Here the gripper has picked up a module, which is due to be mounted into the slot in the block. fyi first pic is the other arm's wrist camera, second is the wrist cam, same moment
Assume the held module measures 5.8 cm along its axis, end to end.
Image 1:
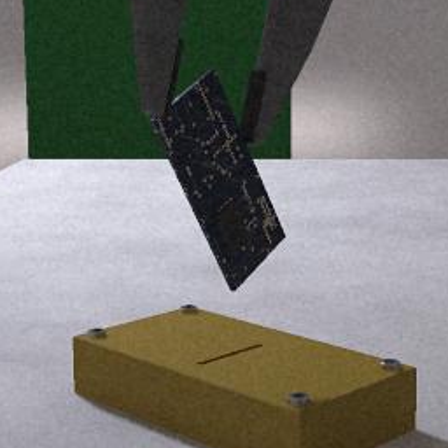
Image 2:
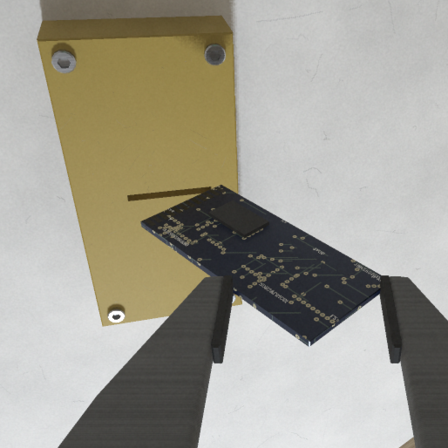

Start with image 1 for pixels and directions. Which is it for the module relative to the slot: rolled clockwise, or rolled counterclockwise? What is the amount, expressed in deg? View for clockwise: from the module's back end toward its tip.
2° counterclockwise
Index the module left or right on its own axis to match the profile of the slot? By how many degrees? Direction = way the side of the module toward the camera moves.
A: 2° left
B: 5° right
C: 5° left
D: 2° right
A
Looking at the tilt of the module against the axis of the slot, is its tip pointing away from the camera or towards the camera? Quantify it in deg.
22° away
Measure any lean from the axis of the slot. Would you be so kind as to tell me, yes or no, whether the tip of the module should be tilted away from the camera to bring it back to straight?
No
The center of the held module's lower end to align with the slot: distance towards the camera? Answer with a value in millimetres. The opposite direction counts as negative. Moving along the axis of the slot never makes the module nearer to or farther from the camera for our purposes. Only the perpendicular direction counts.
-11
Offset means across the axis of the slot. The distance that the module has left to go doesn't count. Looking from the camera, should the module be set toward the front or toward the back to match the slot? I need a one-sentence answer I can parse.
It should be set toward the back.
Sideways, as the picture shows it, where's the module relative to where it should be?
Too far right
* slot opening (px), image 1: (231, 354)
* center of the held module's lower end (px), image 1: (259, 263)
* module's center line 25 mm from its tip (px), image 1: (228, 194)
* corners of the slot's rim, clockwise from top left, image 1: (196, 363), (258, 344), (263, 345), (201, 364)
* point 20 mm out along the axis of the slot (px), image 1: (230, 289)
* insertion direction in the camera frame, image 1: [0.00, 0.99, 0.13]
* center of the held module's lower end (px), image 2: (182, 204)
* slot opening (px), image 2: (170, 193)
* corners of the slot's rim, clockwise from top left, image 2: (127, 195), (211, 186), (211, 192), (128, 201)
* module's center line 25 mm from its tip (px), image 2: (245, 244)
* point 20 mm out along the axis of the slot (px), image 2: (177, 227)
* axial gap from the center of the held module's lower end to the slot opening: 31 mm
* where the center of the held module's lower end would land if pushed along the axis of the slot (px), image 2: (171, 153)
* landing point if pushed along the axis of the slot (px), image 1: (259, 365)
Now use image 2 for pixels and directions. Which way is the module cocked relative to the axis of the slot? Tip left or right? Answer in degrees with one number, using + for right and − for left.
-29
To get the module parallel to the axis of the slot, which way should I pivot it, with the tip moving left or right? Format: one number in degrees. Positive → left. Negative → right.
-29
